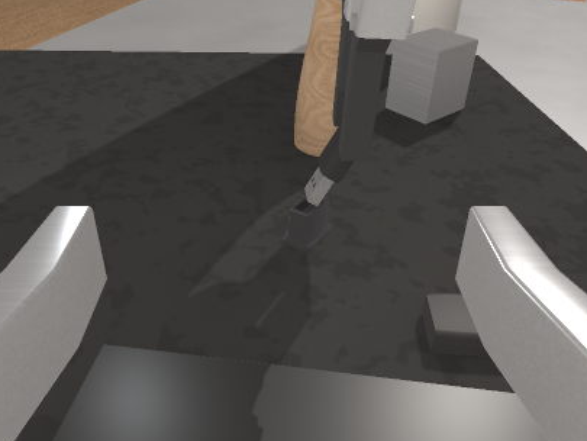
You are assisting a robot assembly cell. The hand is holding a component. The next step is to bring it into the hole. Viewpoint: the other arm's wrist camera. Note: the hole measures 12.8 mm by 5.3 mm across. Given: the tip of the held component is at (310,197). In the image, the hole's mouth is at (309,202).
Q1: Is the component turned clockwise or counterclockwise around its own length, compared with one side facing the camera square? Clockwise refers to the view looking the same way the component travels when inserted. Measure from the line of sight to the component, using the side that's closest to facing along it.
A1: Counterclockwise
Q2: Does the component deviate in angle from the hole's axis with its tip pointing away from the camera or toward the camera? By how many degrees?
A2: Toward, 11°
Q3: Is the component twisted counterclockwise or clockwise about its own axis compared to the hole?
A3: Counterclockwise
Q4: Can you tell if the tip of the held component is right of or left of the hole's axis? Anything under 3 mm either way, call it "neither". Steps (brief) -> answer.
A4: Tip at (310,197), hole at (309,202)
Gap along the axis ≈ 1.8 mm
Pushed straight in, it lands at (310,201)
Its miss has a component of 0.8 px right
Scale that way ≈ 2.69 px/mm
Offset = 0.8 / 2.69 = 0.3 mm
=> neither
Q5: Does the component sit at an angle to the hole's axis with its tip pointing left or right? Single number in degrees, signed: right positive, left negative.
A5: -28
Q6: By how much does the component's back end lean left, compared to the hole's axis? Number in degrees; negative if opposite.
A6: -28
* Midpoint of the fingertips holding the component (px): (349,137)
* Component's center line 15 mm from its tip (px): (332,164)
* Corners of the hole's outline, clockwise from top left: (294,208), (312,193), (324,197), (306,212)
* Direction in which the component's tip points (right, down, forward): [-0.50, 0.79, 0.35]
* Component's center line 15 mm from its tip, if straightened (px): (313,161)
